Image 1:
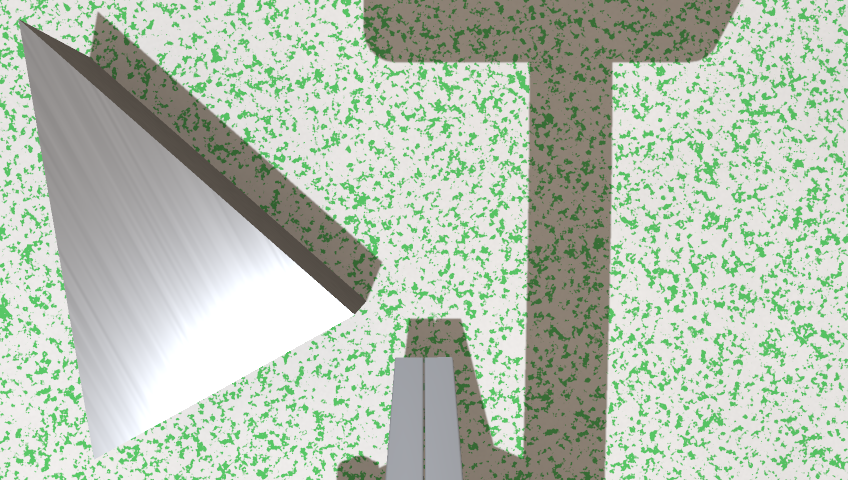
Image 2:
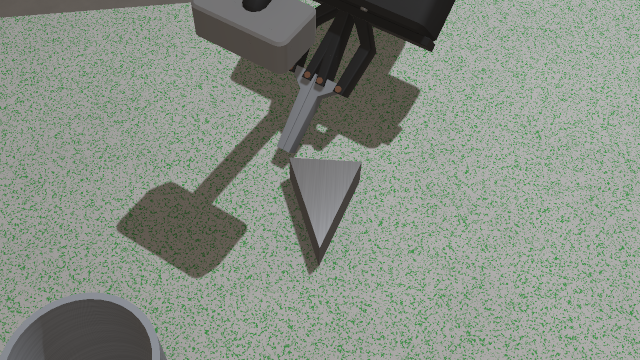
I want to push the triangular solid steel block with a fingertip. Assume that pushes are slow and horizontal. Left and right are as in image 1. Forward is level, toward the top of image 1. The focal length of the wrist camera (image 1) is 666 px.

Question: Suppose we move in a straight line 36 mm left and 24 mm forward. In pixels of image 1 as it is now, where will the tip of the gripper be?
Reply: (234, 243)

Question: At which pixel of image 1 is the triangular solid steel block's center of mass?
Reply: (181, 262)

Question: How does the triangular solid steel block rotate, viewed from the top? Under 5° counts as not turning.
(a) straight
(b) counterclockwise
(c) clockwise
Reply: b

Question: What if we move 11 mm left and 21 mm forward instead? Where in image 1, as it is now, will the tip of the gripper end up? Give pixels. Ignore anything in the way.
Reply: (364, 261)

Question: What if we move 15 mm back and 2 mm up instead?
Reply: (424, 454)
